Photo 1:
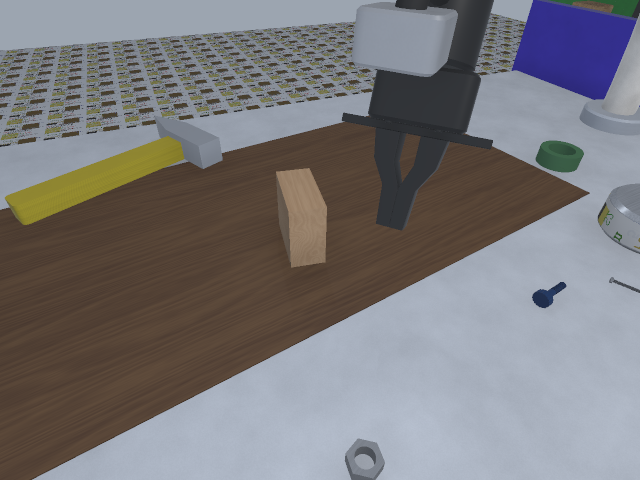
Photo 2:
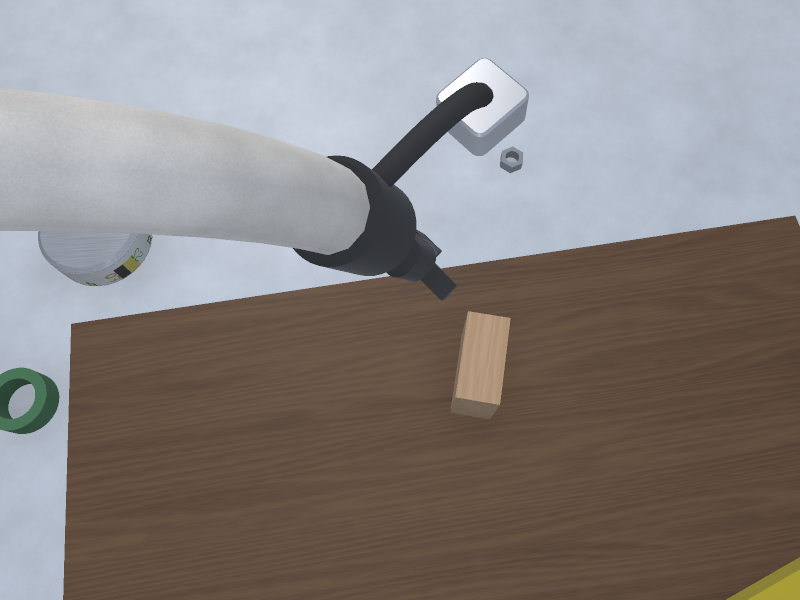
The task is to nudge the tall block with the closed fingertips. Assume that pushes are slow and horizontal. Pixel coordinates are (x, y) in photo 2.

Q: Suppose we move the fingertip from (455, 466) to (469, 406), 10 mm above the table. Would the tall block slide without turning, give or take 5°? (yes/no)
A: yes

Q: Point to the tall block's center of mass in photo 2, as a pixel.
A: (479, 367)
